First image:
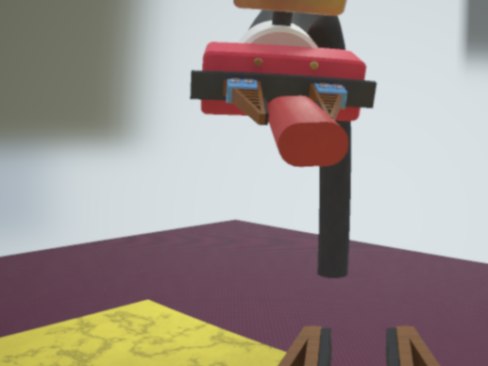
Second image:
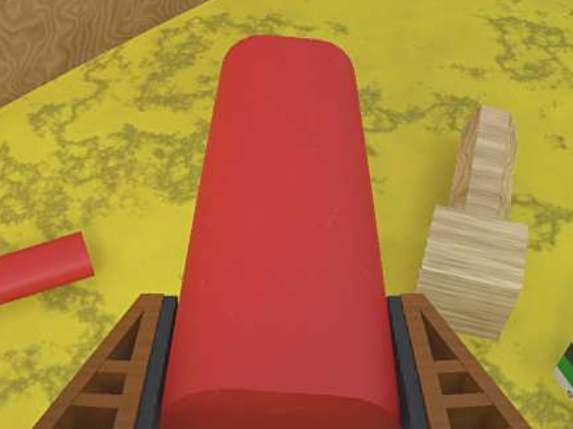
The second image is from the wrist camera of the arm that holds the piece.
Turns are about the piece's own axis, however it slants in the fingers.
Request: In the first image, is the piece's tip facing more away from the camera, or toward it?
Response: Toward
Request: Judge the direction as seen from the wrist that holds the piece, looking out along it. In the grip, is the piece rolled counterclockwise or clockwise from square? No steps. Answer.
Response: Clockwise
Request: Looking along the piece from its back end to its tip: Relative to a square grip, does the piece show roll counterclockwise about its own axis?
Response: No
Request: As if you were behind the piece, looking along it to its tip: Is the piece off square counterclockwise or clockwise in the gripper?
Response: Clockwise
